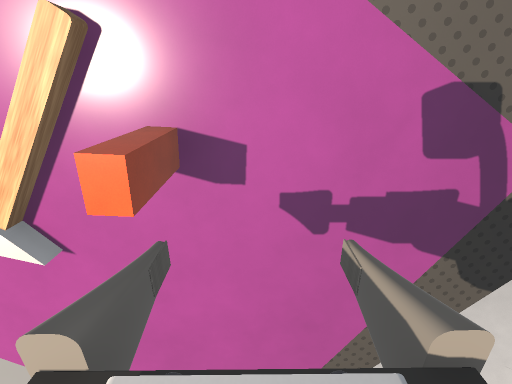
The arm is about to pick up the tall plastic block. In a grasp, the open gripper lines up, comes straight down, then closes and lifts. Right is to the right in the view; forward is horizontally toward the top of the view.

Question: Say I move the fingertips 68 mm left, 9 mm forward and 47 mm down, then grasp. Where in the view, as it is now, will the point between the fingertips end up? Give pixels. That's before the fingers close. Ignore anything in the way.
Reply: (139, 192)

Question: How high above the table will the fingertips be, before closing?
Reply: 50 mm

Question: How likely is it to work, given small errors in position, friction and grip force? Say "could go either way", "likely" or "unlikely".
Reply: likely

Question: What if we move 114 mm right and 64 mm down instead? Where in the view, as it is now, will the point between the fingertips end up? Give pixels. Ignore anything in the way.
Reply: (425, 194)

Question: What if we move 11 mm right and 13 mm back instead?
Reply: (279, 275)

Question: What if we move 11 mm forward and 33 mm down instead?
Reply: (255, 198)

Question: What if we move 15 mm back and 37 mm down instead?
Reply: (255, 235)
